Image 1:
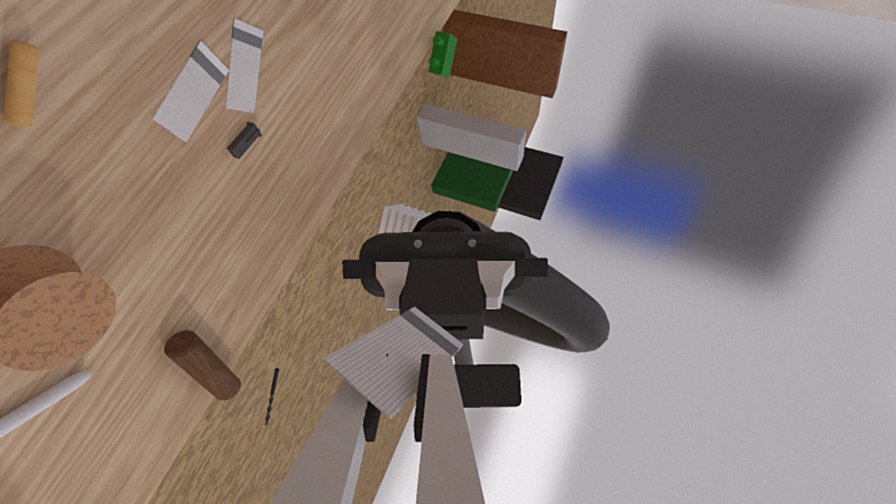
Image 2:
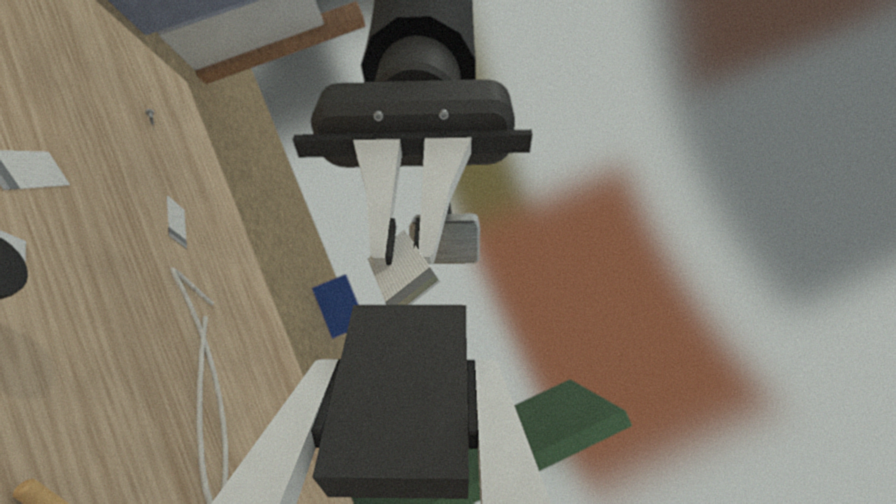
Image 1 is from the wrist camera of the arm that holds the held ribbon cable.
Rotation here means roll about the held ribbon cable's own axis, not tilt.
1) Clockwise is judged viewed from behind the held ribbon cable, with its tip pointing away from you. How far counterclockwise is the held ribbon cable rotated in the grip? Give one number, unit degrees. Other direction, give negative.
-32

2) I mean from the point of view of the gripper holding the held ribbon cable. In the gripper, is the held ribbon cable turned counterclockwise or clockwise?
Clockwise

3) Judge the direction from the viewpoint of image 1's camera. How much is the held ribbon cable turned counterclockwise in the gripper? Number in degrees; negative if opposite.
-32
